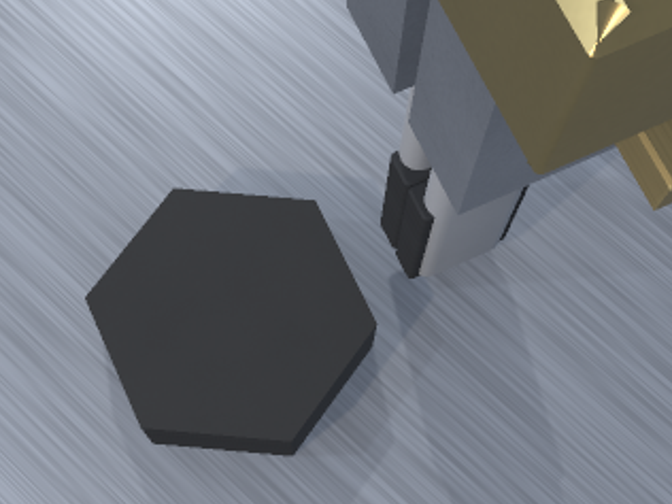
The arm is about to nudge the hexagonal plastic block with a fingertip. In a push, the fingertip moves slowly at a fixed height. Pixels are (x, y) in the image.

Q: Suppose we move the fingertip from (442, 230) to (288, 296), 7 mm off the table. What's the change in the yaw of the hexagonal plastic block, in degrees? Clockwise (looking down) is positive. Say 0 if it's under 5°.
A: 0
